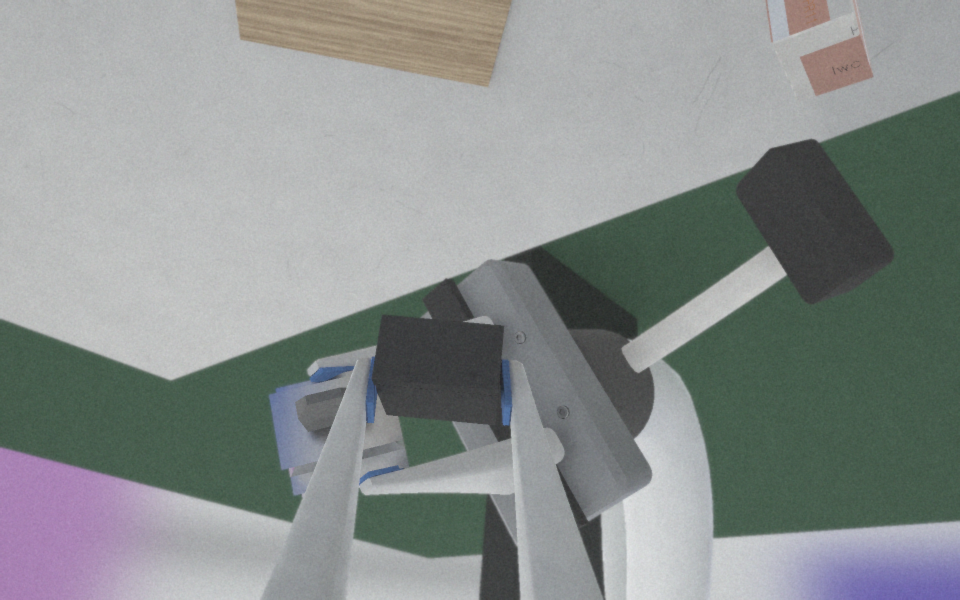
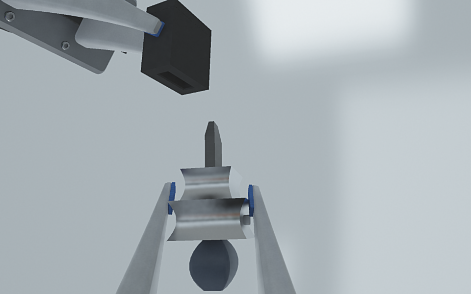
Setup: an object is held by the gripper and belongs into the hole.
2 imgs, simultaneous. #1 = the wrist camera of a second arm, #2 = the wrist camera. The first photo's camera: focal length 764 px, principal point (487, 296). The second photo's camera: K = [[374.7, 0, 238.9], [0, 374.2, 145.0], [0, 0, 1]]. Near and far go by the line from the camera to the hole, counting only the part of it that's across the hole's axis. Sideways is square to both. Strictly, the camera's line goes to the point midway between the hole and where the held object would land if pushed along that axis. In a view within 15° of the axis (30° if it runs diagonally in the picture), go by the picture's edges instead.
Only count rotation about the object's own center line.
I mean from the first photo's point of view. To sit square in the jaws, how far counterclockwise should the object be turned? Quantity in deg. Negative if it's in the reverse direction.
13
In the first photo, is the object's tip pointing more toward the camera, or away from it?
toward
